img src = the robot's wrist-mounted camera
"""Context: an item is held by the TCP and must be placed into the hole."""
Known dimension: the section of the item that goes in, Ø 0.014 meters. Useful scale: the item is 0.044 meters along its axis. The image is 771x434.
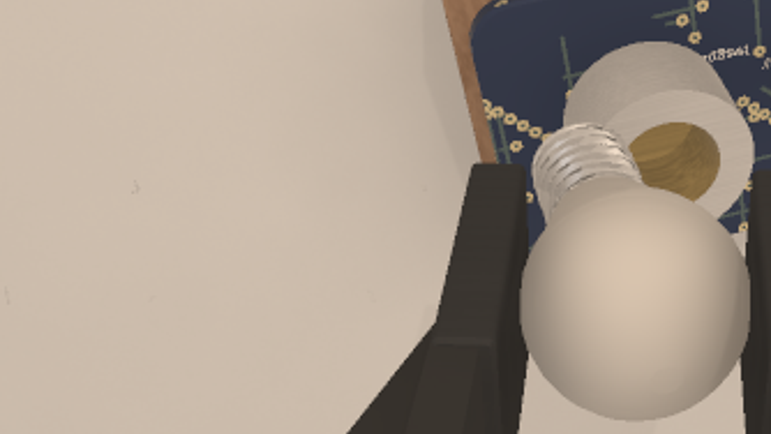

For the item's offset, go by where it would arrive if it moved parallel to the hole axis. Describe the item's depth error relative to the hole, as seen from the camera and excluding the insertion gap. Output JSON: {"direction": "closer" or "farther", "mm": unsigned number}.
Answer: {"direction": "closer", "mm": 10.7}

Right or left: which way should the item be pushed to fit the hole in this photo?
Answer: It should be pushed to the right.

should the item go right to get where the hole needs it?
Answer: yes

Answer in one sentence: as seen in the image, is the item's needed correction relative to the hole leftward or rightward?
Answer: Its needed correction is rightward.
